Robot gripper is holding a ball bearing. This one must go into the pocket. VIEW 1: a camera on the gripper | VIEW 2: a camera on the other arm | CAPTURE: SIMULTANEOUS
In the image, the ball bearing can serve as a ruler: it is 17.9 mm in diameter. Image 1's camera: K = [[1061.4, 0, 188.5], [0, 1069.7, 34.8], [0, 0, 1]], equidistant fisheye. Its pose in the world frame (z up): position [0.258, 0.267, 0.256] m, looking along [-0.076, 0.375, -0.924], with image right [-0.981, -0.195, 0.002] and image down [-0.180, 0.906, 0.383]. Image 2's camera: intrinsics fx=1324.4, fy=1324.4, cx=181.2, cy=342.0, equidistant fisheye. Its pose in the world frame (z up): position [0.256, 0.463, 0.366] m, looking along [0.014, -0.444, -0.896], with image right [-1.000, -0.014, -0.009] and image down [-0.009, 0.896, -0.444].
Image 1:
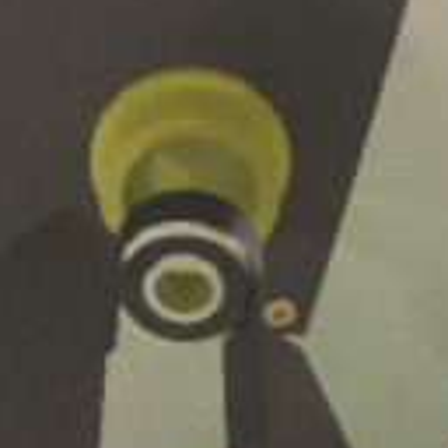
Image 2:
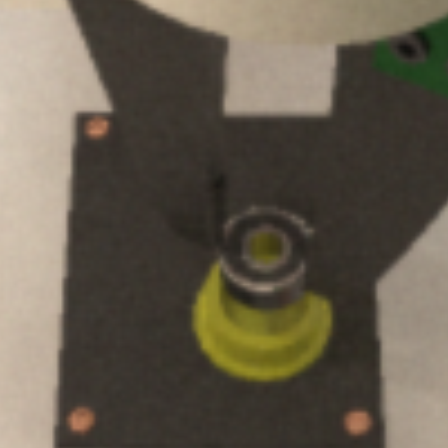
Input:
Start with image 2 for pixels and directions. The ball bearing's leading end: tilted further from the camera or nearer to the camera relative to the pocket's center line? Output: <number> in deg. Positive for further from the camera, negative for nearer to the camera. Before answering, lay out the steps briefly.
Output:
If it were straight, the ball bearing would be seen about 30° from end-on
It's seen about 30° from end-on
Its tail end leans 30 - 30 = 0°
Answer: 0
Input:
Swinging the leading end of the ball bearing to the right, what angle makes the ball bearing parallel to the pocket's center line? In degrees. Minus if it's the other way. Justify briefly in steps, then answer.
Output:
Leading end at [266, 269]
10 mm back along its center line: [266, 241]
If it were straight, that would be at [269, 242]
The difference has a component of 3.2 px to the left
At about 5.47 px/mm, that's 3.2 / 5.47 = 0.6 mm
Its tail end leans asin(0.6 / 10) = 3° that way, so its leading end points to the right
Answer: -3
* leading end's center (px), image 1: [187, 252]
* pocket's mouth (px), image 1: [190, 199]
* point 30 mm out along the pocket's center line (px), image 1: [191, 344]
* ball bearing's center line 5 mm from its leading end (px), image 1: [185, 275]
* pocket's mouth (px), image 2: [265, 294]
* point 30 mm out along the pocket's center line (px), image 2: [272, 214]
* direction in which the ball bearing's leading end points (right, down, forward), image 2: [0.07, 0.46, 0.89]
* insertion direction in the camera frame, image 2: [0.01, 0.44, 0.90]
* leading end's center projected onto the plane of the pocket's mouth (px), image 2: [263, 298]
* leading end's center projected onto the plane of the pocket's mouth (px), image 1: [187, 203]
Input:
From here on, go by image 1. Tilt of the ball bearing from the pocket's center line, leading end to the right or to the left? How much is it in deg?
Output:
right, 3°
